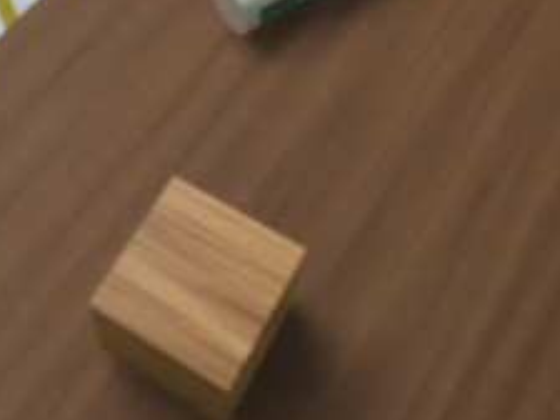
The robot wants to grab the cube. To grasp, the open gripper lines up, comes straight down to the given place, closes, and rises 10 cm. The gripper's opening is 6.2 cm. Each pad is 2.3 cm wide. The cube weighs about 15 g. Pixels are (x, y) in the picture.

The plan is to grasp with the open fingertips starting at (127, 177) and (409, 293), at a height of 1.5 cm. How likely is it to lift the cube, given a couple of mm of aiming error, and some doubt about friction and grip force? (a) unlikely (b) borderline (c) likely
c
